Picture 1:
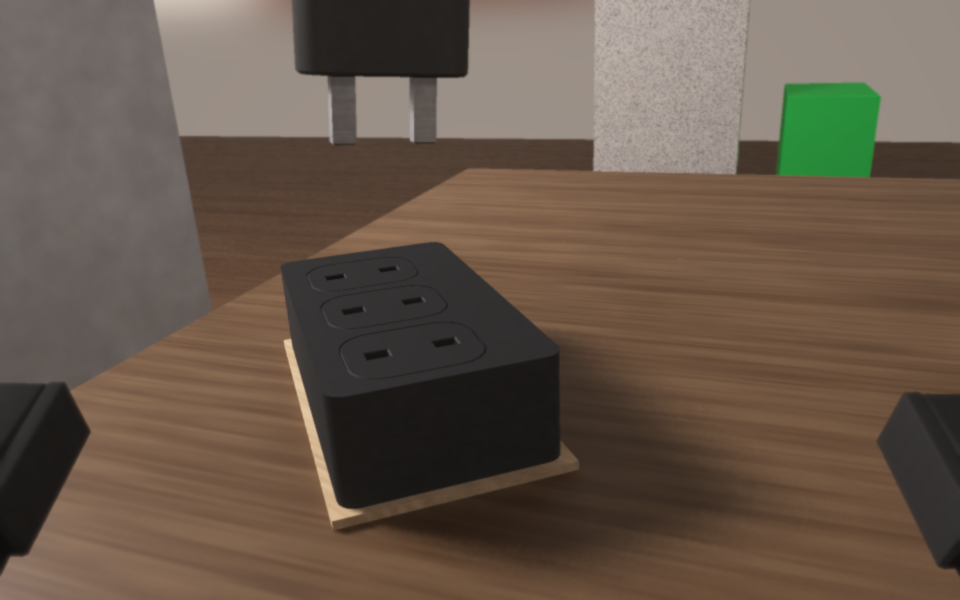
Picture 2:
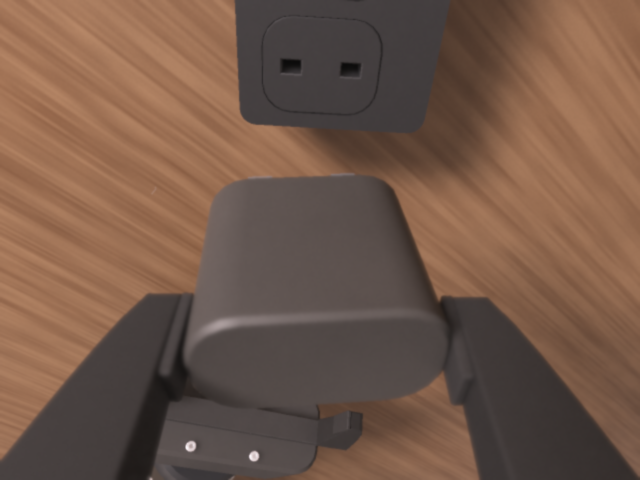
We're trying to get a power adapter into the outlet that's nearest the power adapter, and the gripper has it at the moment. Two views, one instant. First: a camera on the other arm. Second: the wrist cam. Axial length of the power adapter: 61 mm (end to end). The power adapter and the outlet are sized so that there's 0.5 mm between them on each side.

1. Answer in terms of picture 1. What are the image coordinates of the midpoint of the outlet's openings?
[412, 348]
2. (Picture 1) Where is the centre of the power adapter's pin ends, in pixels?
[383, 143]
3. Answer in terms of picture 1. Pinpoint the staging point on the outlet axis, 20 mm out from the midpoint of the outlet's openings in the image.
[406, 288]
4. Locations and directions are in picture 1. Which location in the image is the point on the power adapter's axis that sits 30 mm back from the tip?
[382, 24]
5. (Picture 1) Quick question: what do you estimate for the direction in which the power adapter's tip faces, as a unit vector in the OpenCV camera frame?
[-0.03, 0.94, 0.33]
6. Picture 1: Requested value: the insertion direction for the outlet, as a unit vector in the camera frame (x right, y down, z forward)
[0.05, 0.93, 0.36]
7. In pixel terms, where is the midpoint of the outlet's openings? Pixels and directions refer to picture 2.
[321, 68]
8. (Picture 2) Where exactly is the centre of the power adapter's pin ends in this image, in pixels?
[301, 180]
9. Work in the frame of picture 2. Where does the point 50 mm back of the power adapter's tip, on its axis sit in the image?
[315, 318]
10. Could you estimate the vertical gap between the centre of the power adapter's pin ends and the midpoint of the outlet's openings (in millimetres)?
65 mm
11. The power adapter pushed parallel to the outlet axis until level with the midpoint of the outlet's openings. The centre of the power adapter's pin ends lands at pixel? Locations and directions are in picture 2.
[306, 92]
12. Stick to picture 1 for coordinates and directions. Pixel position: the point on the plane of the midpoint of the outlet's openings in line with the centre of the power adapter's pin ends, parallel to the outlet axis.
[403, 362]
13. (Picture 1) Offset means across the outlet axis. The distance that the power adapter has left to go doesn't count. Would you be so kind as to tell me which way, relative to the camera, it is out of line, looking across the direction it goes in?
Toward the camera
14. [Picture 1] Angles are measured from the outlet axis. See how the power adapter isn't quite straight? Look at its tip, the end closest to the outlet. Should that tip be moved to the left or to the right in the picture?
Right
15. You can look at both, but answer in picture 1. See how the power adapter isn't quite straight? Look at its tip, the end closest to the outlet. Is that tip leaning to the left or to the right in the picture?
Left
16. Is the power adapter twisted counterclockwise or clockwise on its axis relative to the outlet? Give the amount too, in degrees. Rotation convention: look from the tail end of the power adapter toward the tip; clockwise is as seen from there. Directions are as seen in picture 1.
counterclockwise, 3.0°
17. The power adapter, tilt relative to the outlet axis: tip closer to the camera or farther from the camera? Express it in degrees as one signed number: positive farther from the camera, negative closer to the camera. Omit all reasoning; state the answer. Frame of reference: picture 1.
-1.4
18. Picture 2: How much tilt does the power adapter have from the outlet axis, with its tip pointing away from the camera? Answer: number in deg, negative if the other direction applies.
0.3
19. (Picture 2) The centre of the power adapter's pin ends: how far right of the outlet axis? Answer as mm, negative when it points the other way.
-5
